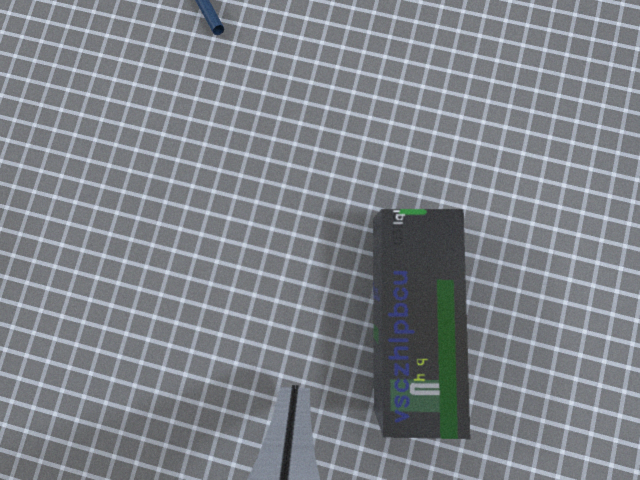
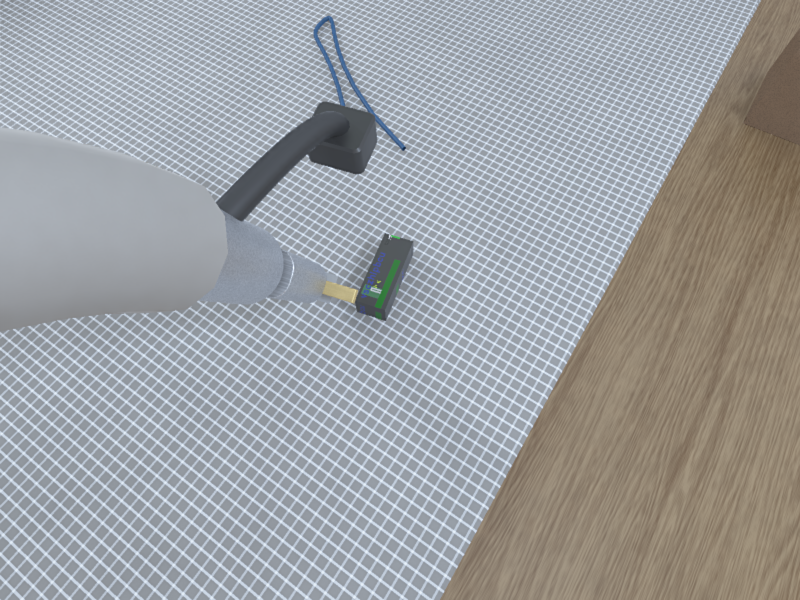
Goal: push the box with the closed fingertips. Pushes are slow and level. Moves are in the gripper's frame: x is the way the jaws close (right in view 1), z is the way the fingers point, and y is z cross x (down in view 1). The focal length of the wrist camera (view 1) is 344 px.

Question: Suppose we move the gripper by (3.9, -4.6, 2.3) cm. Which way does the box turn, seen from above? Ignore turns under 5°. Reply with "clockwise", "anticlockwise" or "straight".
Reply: clockwise
